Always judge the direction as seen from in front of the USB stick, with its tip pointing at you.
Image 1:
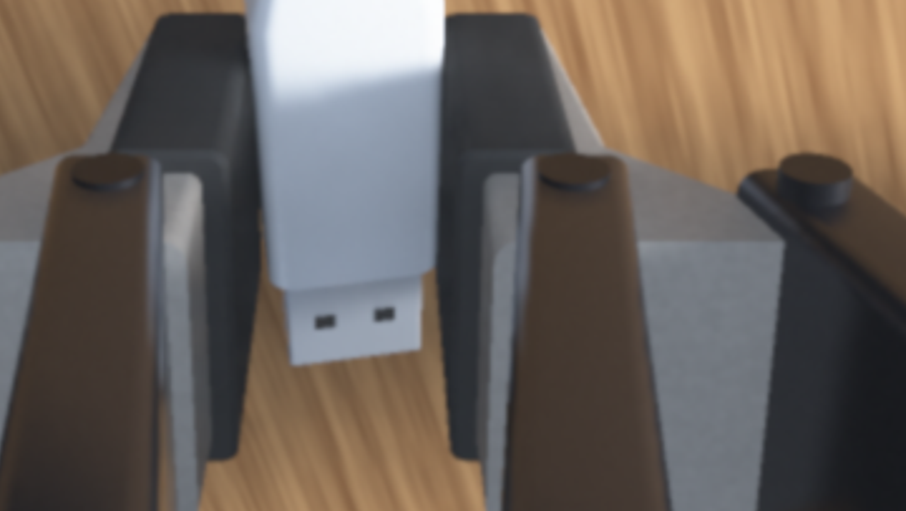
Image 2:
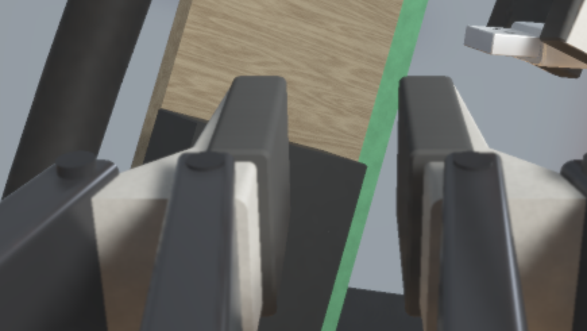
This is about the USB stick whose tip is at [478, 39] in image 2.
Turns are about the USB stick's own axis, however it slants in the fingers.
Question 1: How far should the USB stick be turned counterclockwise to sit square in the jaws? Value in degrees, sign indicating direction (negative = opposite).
9

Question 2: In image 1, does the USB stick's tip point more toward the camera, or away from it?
away

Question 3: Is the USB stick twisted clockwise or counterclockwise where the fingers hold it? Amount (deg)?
9° clockwise

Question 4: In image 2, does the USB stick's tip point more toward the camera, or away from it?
toward
